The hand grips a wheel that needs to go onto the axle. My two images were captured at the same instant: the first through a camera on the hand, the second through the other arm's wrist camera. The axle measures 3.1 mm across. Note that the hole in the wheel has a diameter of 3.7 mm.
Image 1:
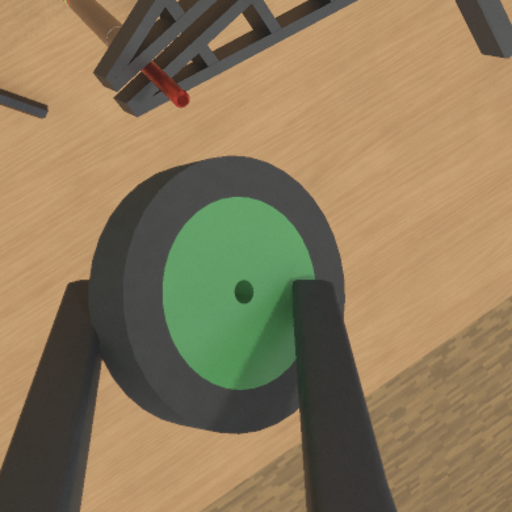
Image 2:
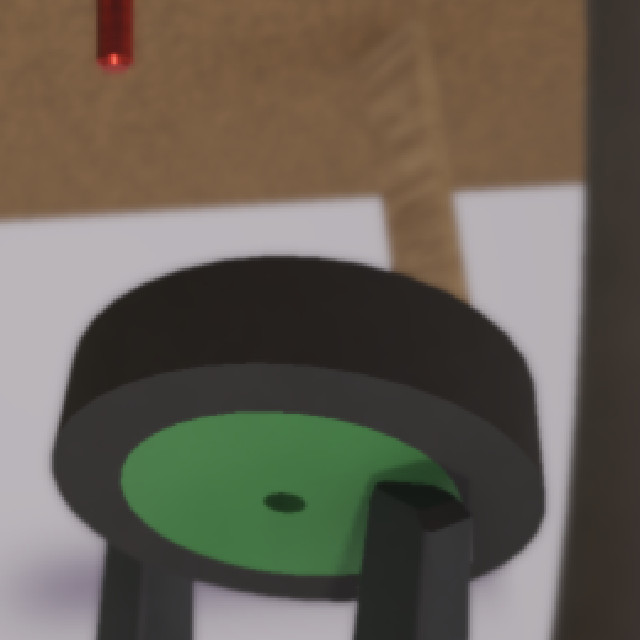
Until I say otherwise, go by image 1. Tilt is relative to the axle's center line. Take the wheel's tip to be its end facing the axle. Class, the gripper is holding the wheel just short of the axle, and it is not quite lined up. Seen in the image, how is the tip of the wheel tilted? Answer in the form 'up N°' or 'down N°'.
down 25°

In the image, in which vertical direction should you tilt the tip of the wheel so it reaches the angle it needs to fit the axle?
Up

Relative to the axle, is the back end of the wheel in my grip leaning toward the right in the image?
Yes

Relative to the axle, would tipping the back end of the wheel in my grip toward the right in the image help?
No

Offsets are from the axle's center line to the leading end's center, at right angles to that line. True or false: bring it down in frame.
False

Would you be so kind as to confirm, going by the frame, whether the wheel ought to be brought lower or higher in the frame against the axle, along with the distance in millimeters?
Higher, 24.2 mm

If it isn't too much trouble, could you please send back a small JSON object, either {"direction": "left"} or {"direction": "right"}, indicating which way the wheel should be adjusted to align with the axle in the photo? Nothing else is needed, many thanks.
{"direction": "right"}

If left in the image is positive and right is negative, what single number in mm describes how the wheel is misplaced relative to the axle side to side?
+5.3 mm
